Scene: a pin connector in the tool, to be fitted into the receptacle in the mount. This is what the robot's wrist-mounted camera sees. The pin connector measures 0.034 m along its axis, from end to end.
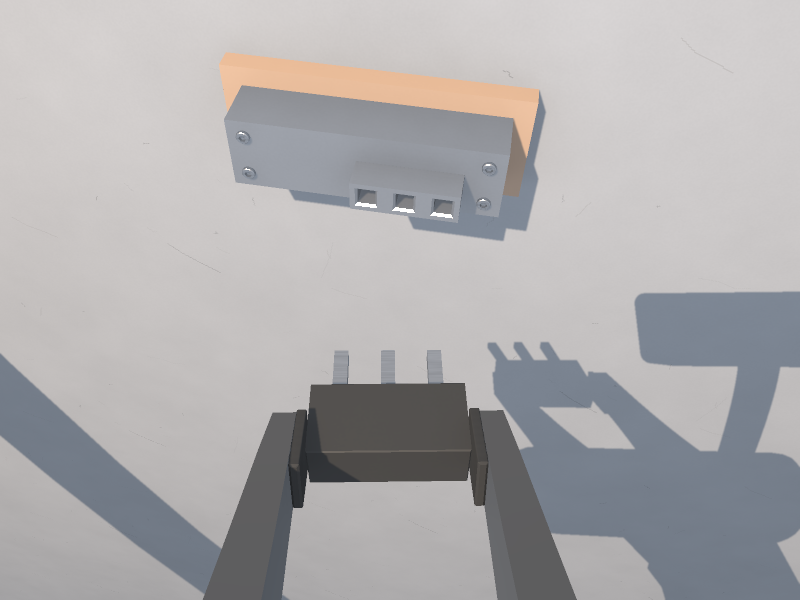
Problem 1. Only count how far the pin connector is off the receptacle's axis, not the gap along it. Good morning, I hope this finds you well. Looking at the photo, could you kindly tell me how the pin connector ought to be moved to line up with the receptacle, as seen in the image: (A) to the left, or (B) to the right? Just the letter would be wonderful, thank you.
A
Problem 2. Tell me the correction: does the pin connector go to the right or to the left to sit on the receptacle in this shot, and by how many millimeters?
To the left, 4.7 millimeters
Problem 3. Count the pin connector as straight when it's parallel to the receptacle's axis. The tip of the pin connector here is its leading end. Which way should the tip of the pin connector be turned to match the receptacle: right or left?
Right
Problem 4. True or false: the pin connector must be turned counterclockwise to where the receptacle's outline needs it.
False
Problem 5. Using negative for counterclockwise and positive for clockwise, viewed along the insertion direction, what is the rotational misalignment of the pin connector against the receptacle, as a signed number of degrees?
-2°
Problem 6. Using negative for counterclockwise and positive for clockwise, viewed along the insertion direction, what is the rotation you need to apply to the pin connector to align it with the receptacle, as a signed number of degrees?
+2°
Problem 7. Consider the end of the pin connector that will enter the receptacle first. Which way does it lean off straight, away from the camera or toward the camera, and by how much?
Away from the camera, 6°
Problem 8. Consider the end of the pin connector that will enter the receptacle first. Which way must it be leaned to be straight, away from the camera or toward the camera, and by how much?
Toward the camera, 6°
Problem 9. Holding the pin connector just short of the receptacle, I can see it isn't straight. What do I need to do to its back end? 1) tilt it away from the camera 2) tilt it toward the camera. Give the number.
1
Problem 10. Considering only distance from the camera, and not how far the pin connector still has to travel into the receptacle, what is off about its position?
It is too far from the camera
